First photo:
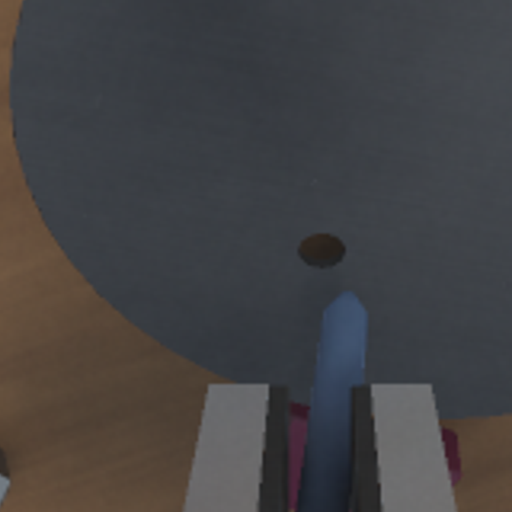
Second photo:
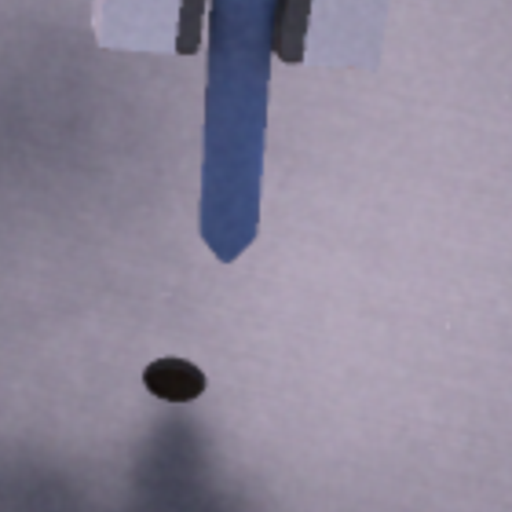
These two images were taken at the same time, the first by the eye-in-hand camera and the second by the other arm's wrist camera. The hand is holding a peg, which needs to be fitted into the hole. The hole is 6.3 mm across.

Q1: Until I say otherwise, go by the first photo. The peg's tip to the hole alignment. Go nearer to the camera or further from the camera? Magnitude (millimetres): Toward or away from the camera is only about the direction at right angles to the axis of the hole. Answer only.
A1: Further, 4.8 mm
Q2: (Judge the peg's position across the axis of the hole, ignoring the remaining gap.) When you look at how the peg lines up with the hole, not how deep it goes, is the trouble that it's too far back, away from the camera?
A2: No
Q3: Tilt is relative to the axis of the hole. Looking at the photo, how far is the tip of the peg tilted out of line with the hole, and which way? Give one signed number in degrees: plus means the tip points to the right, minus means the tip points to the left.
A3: 7°
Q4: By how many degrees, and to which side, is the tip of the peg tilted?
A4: 7° to the right
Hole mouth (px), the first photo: [321, 250]
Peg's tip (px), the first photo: [348, 296]
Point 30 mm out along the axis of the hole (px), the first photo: [322, 456]
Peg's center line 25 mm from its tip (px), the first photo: [325, 484]
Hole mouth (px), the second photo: [174, 379]
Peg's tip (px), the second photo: [226, 256]
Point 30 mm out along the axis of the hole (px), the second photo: [224, 132]
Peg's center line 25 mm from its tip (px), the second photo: [240, 33]
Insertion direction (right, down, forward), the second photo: [-0.04, 0.63, 0.78]
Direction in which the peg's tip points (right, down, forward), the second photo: [0.07, 0.63, 0.77]
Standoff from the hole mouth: 11.9 mm
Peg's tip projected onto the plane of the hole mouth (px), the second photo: [207, 347]
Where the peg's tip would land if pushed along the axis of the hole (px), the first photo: [346, 223]
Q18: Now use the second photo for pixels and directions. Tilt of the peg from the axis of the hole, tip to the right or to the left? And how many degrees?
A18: Right, 7°
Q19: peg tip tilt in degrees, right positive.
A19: 7
